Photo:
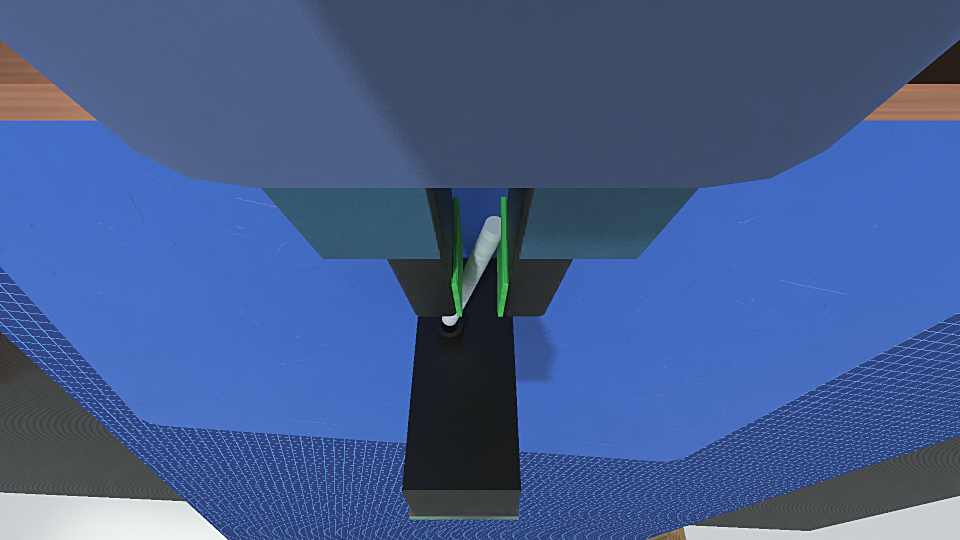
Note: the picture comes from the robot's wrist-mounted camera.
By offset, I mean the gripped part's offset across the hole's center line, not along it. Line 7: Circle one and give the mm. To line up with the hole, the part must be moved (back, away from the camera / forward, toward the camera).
Forward, toward the camera, 1.5 mm
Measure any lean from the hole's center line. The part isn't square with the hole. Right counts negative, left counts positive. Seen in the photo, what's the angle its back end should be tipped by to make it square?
12°
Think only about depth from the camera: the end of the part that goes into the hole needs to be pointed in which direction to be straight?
Toward the camera
